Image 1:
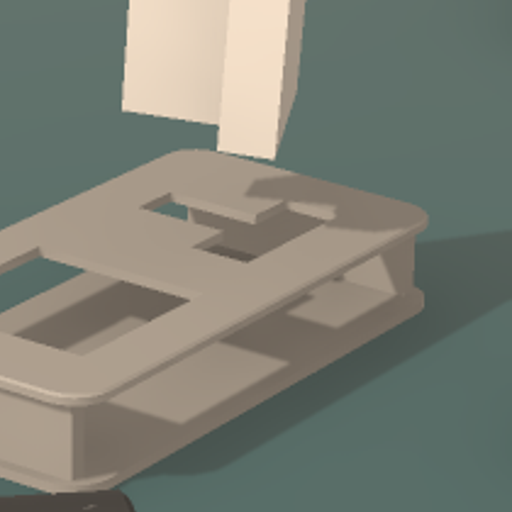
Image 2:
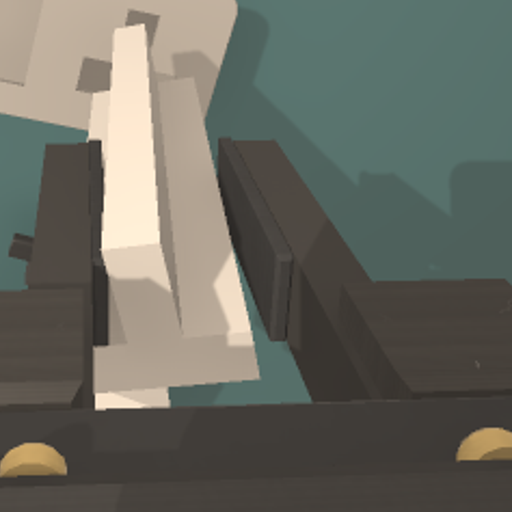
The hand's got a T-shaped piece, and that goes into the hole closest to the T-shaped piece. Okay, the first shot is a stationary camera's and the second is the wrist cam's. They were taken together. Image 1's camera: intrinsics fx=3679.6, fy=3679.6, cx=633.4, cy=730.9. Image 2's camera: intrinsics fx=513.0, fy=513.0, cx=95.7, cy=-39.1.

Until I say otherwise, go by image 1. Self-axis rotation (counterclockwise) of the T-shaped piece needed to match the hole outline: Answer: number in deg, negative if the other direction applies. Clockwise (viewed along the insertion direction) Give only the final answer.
-26

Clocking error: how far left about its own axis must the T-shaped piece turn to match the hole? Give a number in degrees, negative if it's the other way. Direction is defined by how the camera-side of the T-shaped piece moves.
26

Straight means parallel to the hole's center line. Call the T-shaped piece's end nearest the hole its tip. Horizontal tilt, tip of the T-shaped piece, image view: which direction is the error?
Left

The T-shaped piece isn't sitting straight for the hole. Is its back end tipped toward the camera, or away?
Toward

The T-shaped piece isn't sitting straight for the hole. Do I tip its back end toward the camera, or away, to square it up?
Away
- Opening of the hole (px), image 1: [224, 218]
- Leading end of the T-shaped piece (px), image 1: [205, 112]
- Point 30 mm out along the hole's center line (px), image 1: [227, 26]
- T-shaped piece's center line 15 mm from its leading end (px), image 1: [213, 19]
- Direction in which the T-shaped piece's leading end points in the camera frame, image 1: [-0.14, 0.82, 0.56]
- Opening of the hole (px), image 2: [133, 57]
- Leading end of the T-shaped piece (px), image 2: [139, 72]
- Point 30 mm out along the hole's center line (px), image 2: [146, 114]
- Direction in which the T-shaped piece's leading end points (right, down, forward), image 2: [0.06, -0.31, 0.95]
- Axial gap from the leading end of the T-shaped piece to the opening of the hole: 16.2 mm
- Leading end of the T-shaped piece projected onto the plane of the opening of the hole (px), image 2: [133, 45]
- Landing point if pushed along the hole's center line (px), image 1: [204, 215]

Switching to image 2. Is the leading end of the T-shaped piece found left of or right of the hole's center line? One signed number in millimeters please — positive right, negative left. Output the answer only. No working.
0.8

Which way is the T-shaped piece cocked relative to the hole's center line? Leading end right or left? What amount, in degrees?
Right, 6°

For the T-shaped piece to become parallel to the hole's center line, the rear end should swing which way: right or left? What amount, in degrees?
Right, 6°
